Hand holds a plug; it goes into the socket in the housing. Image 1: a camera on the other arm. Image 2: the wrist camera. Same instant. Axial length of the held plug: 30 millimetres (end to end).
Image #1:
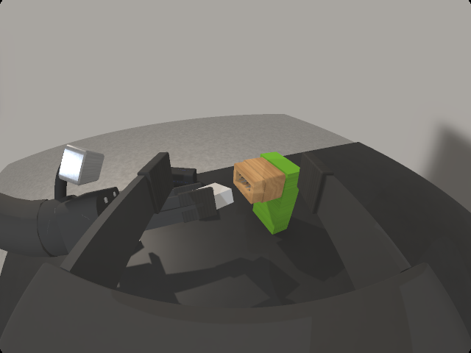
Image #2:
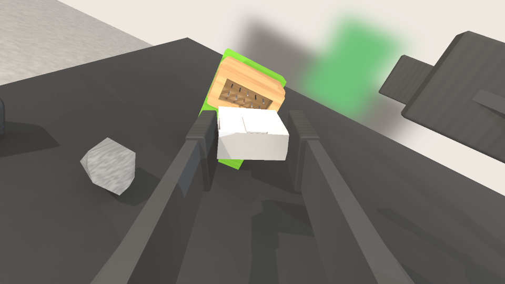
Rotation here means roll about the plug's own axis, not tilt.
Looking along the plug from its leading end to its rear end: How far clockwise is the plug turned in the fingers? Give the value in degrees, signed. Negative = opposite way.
-8.3
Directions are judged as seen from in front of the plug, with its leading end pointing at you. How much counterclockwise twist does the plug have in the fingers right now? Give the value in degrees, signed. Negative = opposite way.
8.3
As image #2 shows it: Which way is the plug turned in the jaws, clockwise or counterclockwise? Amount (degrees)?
Clockwise, 8.3°
